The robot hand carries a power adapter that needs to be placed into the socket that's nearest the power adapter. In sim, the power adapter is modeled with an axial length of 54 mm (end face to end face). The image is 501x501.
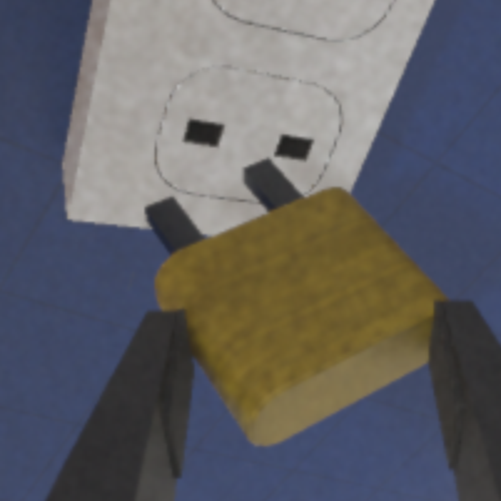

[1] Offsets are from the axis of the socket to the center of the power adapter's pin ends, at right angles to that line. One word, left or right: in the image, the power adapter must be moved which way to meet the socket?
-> right
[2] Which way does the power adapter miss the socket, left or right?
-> left
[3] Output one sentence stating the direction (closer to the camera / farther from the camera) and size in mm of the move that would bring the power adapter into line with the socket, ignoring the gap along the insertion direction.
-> Move it 8.1 mm farther from the camera.
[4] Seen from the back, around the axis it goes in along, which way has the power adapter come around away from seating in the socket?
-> Counterclockwise
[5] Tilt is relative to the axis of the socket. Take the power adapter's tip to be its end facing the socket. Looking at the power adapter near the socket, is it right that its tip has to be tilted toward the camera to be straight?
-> No
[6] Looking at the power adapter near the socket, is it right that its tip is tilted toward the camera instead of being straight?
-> Yes
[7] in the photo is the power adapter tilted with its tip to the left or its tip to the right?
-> left
